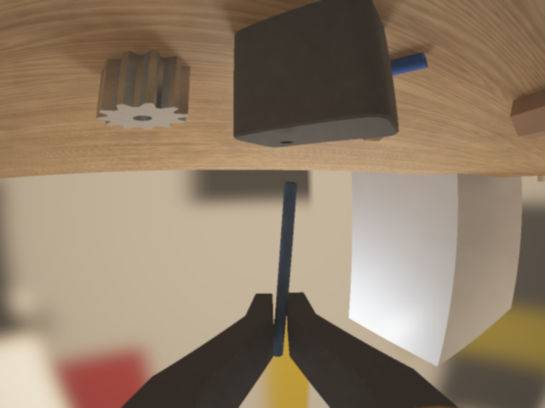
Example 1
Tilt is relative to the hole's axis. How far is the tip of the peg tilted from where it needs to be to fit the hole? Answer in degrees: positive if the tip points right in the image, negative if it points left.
+5°

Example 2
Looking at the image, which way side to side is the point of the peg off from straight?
Right

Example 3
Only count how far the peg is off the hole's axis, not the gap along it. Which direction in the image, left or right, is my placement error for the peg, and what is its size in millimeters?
Right, 1.1 mm

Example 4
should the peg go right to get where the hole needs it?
no

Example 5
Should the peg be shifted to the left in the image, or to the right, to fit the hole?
It should be shifted to the left.
